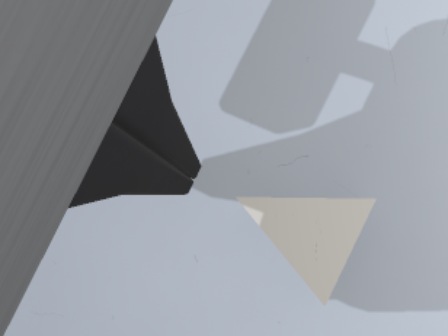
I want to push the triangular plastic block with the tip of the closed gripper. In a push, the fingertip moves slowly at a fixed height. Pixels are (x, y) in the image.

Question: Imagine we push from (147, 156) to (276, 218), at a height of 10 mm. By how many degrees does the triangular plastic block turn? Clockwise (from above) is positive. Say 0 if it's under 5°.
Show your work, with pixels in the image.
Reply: In the image, it goes mostly right.
The center of mass is at (311, 235).
The push's line passes through the center of mass.
Pushing right, through the center of mass, slides it with almost no turn.
Answer: 0
